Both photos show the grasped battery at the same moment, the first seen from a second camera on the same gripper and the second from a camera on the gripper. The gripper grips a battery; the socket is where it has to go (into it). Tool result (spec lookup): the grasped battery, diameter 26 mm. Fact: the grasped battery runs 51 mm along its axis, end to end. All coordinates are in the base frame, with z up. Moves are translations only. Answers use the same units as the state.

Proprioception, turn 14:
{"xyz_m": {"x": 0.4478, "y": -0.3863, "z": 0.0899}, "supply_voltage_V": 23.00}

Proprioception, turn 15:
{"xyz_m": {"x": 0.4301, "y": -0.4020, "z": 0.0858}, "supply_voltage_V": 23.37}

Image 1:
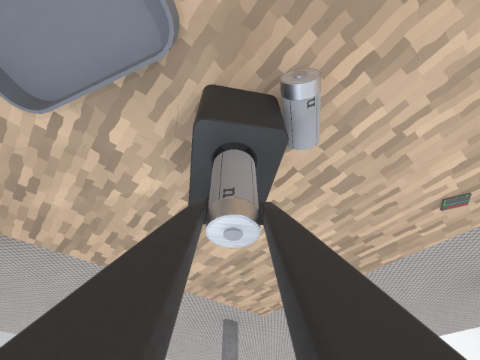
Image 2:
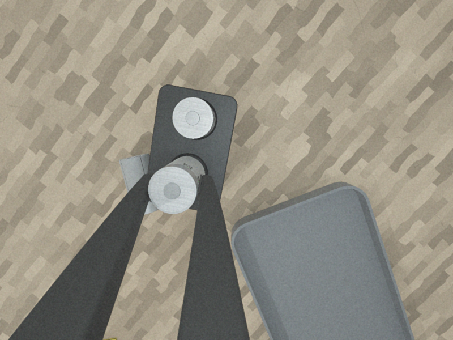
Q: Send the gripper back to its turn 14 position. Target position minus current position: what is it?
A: {"x": 0.0177, "y": 0.0157, "z": 0.0041}
